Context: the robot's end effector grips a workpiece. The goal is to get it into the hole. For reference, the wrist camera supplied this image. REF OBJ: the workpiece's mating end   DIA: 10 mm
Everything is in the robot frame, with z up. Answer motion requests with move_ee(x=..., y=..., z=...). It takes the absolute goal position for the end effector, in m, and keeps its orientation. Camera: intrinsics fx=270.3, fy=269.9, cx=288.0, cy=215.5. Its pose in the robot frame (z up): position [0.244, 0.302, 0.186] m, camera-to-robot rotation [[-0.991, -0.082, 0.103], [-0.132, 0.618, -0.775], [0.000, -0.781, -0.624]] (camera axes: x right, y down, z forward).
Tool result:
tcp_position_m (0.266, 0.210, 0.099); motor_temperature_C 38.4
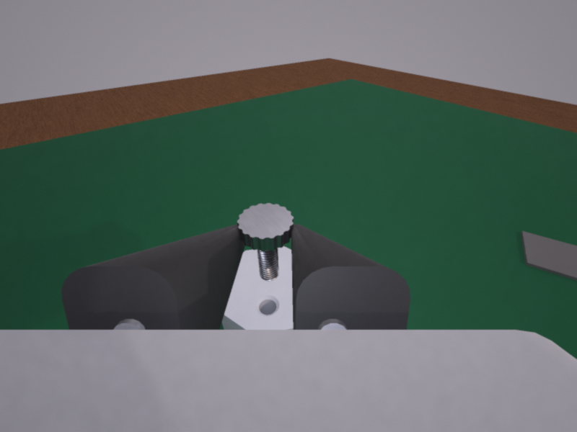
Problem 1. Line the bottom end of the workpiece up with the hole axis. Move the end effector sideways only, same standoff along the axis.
move_ee(x=0.269, y=0.207, z=0.099)
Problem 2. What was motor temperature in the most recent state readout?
38.4 C
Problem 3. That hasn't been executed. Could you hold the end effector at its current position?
move_ee(x=0.266, y=0.210, z=0.099)
